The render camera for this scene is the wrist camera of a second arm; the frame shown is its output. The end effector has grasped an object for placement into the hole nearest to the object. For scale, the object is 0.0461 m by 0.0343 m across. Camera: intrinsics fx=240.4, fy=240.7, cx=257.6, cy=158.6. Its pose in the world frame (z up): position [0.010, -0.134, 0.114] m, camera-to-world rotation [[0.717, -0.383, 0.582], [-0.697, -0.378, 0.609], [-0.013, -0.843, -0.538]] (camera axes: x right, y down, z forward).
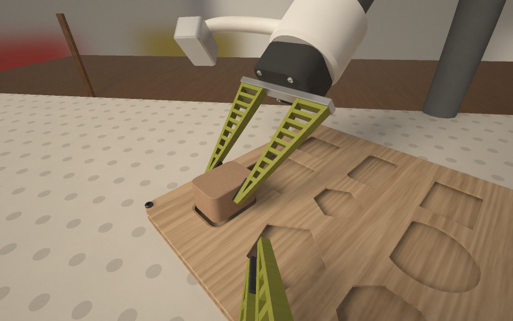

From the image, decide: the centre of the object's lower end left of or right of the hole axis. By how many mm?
right, 0.3 mm

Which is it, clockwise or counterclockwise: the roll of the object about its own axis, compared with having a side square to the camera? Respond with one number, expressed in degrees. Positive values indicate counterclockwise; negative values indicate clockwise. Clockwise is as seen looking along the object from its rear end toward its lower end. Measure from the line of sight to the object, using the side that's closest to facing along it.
+33.6

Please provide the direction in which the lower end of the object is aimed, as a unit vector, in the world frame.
[0.00, 0.00, -1.00]

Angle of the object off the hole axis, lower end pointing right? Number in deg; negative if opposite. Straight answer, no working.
-0.1

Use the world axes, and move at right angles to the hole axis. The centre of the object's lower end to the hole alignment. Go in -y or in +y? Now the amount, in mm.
0.0 mm

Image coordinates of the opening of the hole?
[226, 202]

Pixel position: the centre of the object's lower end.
[226, 201]

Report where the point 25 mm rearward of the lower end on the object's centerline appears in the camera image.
[223, 178]

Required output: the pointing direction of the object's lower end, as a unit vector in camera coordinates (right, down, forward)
[0.01, 0.84, 0.54]

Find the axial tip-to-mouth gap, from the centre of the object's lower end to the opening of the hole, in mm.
1.5 mm

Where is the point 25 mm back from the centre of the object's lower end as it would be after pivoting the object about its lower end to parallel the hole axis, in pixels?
[223, 178]

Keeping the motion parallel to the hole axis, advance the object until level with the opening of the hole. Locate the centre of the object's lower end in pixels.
[226, 202]

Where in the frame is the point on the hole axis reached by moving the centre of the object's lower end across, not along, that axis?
[225, 201]
